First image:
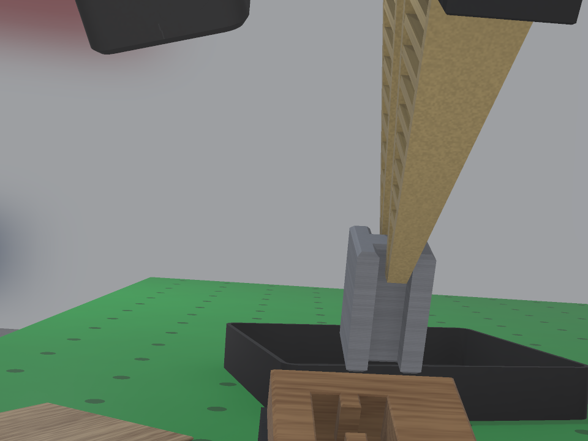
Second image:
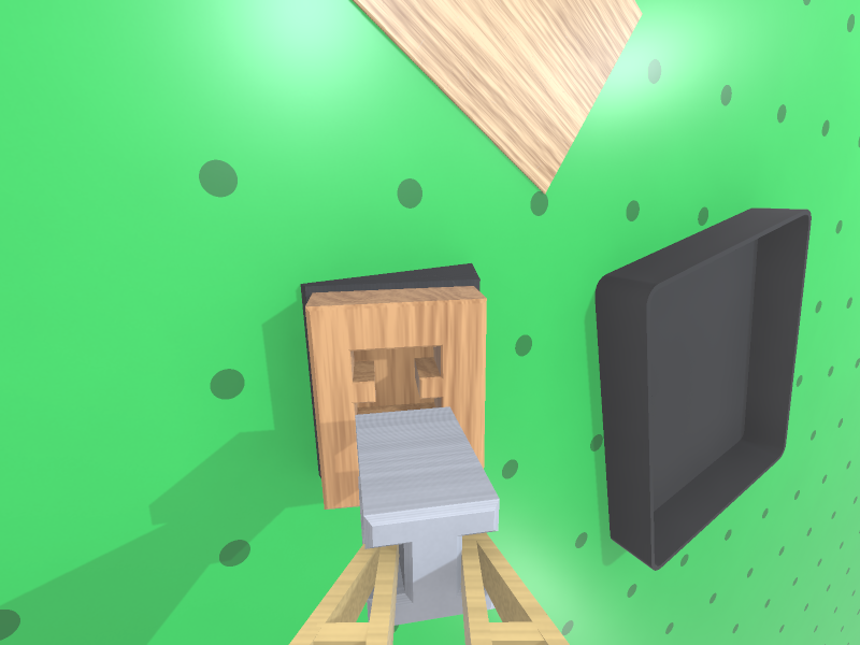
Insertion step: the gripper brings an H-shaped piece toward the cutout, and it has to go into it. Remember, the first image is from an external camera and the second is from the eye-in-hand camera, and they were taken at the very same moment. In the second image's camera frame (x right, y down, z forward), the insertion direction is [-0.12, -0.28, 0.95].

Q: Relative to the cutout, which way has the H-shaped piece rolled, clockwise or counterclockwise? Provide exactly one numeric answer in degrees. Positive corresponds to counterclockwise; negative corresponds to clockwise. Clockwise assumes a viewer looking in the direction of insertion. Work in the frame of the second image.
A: -1
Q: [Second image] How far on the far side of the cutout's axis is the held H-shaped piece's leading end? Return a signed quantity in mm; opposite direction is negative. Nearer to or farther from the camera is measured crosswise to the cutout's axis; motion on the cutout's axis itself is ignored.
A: +4.7
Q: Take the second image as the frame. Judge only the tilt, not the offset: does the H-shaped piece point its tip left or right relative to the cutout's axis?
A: Left
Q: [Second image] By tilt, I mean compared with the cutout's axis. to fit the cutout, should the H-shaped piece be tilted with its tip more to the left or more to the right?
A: right
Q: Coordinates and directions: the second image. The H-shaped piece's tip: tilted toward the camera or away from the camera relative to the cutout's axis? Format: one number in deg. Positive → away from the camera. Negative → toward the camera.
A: +1
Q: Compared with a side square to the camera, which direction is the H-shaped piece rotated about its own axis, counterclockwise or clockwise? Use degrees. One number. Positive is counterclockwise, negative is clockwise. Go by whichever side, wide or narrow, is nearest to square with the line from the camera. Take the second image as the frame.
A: -12
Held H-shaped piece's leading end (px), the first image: (378, 355)
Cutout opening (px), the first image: (353, 418)
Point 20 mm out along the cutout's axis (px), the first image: (361, 365)
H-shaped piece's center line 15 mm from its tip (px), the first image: (383, 311)
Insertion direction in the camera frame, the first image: [-0.09, 0.90, 0.42]
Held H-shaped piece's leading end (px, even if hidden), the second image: (403, 450)
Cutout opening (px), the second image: (397, 391)
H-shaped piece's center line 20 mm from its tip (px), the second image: (417, 502)
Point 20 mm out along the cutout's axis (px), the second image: (402, 425)
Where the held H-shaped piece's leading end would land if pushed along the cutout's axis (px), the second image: (398, 406)
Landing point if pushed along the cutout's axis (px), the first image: (368, 419)
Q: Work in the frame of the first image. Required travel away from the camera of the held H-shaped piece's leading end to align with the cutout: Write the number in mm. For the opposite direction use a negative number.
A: -0.9
